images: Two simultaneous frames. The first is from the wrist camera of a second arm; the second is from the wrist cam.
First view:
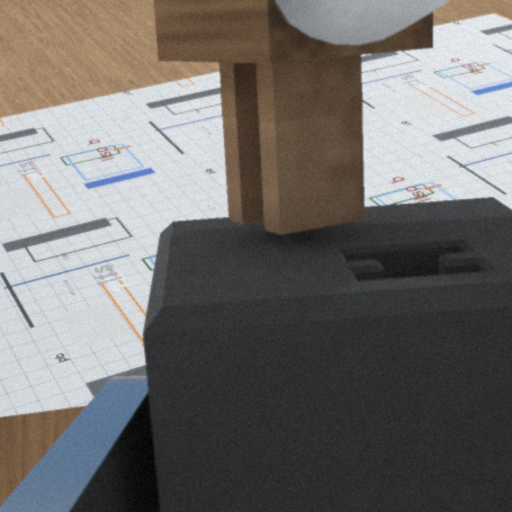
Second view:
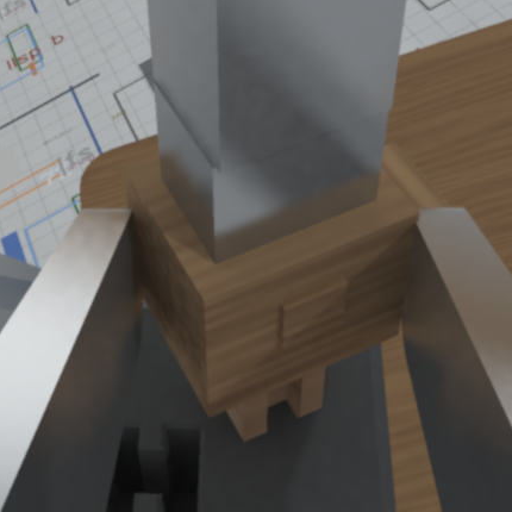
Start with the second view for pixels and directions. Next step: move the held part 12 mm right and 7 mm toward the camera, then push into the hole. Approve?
Not yet. That move goes the wrong way. Twist the held part 28° clockwise, as seen from its back end. Shift the held part 12 mm left and 7 mm toward the camera. Then slide it straight in.
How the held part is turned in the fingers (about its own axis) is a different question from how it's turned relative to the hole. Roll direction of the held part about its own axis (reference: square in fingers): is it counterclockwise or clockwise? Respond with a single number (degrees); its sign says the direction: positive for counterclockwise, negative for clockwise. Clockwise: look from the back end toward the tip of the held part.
28
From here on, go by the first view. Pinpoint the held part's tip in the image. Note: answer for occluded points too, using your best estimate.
(295, 220)
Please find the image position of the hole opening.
(412, 259)
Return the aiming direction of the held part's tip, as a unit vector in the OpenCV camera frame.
[0.06, 0.95, 0.30]
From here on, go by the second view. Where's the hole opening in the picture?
(149, 469)
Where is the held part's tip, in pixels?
(262, 392)
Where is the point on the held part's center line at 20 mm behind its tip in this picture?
(264, 274)
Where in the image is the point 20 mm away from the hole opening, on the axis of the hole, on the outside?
(133, 357)
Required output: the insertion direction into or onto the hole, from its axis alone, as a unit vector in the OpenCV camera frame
[0.08, 0.69, 0.72]
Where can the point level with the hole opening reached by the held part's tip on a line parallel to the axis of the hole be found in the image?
(262, 399)
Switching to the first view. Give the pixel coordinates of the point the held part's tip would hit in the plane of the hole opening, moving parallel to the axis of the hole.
(296, 236)
